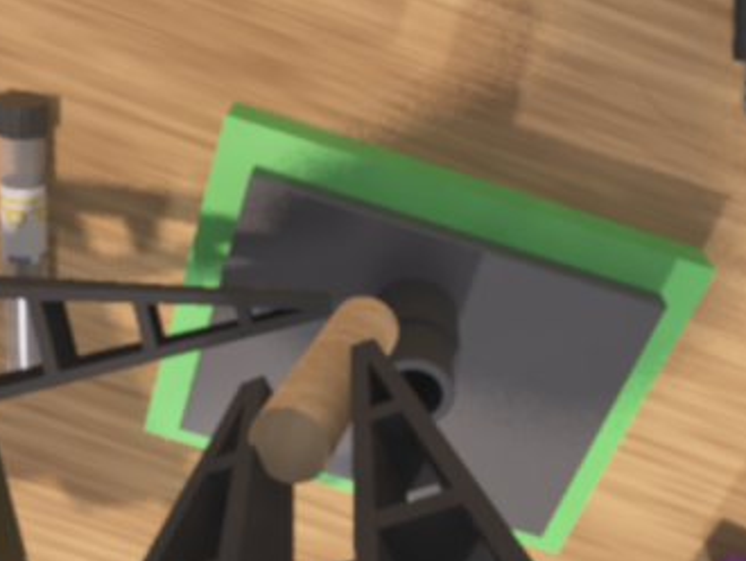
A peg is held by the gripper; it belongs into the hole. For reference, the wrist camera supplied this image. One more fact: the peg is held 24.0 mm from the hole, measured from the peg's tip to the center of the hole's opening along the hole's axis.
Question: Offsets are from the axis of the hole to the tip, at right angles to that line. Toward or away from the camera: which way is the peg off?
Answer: Toward the camera

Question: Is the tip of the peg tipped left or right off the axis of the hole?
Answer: Right

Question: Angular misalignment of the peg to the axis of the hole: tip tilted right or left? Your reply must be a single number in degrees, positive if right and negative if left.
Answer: 12

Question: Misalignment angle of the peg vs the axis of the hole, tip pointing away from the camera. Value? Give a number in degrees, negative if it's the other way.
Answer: 7
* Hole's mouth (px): (412, 394)
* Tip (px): (365, 328)
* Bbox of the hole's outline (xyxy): [381, 368, 443, 420]
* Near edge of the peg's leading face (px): (367, 297)
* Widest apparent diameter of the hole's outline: 62 px
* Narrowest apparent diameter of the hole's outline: 51 px
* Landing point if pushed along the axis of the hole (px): (371, 268)
